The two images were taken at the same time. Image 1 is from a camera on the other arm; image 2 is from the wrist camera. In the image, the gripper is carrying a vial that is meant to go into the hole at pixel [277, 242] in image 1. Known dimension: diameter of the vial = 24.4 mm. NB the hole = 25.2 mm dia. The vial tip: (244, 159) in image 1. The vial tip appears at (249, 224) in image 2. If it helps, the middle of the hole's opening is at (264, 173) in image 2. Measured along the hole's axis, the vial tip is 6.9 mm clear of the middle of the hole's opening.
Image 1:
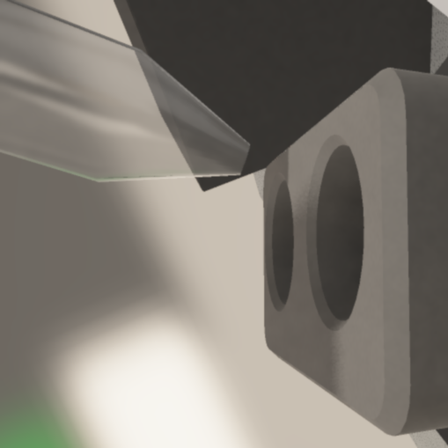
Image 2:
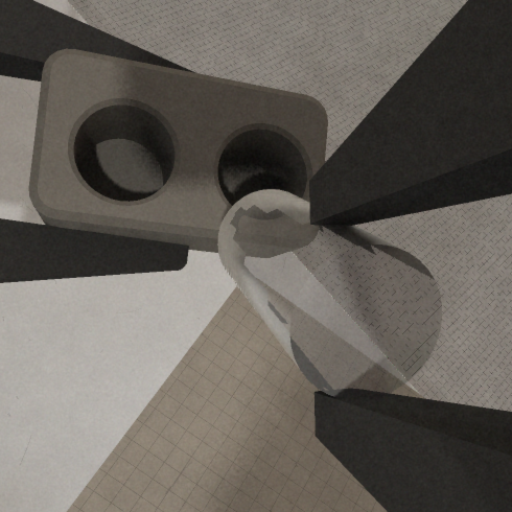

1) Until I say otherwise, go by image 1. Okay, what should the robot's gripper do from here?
Tilt the vial's tail end 17° down in the image and 4° toward the camera, pivoting on its tip. Move the vial 16 mm down in the image and 2 mm away from the camera. Then slide it straight in.
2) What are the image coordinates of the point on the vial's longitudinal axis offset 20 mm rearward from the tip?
(132, 120)
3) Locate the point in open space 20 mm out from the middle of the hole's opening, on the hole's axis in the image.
(169, 242)
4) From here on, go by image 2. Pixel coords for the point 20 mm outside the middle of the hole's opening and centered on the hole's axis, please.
(283, 157)
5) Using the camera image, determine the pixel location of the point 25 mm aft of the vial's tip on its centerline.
(273, 244)
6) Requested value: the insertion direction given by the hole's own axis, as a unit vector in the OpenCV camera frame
[-0.31, 0.04, 0.95]
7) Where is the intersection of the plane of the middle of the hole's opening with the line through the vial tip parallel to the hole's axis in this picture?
(244, 227)
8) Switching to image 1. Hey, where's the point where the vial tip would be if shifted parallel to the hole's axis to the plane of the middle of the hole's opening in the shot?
(281, 161)
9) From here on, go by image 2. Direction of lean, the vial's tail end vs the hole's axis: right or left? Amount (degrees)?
Right, 1°
